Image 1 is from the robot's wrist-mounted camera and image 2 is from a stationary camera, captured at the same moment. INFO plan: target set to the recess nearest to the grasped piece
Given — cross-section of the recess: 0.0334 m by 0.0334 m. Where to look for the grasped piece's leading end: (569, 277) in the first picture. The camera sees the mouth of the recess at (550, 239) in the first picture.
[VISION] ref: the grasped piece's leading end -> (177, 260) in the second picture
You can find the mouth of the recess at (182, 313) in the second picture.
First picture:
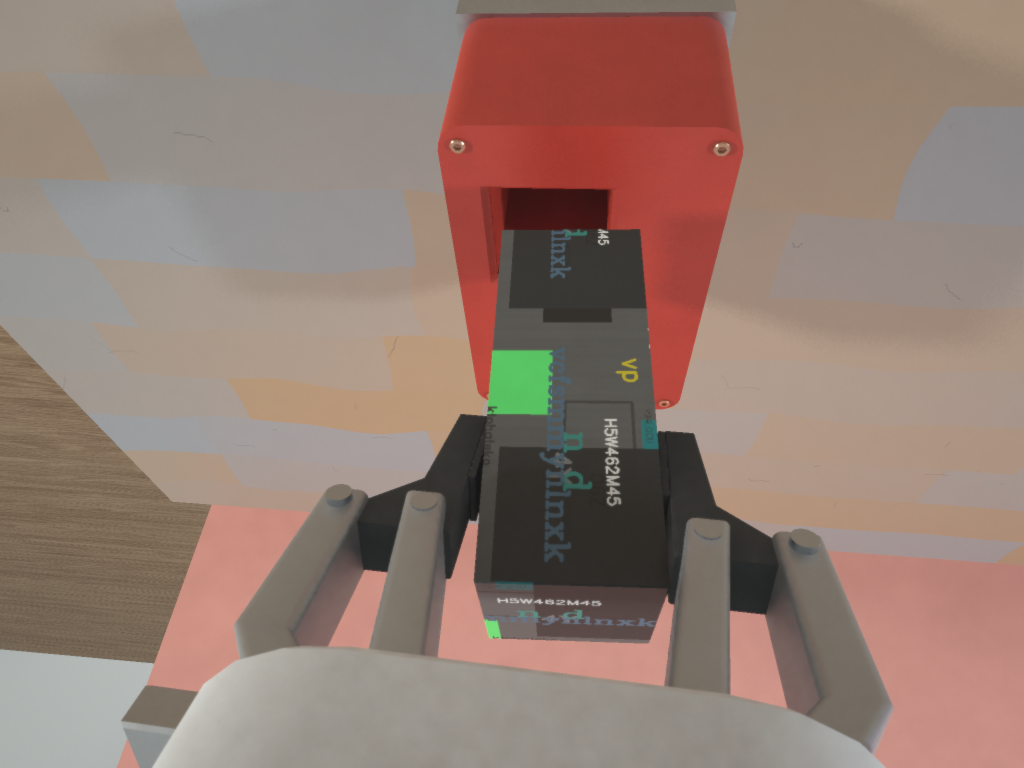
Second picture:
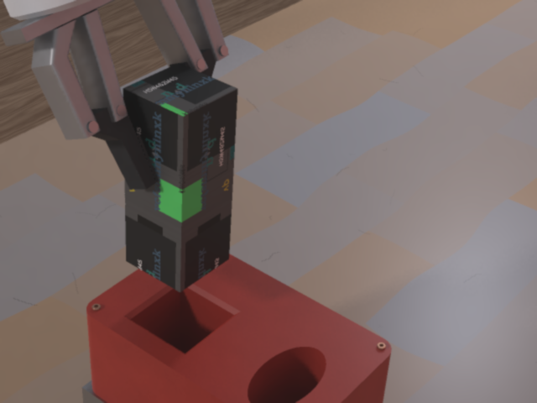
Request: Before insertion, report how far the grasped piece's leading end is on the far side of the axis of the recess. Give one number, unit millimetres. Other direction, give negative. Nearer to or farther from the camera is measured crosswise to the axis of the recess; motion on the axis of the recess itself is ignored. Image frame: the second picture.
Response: 10.5

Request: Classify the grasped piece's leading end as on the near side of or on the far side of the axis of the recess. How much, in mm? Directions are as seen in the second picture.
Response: 10.5 mm to the far side

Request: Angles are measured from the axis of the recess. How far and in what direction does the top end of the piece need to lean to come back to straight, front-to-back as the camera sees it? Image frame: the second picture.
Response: 2.3° toward the camera

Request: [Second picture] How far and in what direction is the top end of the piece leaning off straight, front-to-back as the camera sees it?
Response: 2.3° away from the camera
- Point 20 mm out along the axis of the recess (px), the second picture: (182, 280)
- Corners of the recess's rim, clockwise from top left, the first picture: (487, 192), (613, 194), (606, 282), (496, 278)
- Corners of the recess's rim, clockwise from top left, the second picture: (130, 316), (180, 280), (234, 311), (185, 350)
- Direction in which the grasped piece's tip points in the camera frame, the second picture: [-0.06, 0.83, 0.55]
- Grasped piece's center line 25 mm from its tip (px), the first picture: (569, 354)
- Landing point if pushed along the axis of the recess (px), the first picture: (573, 217)

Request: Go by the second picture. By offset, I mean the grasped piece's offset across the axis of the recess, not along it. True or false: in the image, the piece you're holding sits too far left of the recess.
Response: True

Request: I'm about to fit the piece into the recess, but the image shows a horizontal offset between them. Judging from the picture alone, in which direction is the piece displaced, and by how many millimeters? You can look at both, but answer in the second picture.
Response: Left, 2.0 mm.
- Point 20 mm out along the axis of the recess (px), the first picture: (546, 292)

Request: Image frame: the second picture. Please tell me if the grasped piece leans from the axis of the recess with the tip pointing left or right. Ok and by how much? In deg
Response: 1.0° left

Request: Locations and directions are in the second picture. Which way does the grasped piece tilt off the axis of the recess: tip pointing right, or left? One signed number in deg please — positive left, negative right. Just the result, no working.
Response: 1.0
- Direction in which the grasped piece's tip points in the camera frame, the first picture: [0.05, -0.81, 0.58]
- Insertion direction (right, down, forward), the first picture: [0.09, -0.82, 0.56]
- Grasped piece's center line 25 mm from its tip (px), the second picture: (178, 214)
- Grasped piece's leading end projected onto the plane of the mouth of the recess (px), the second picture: (178, 298)
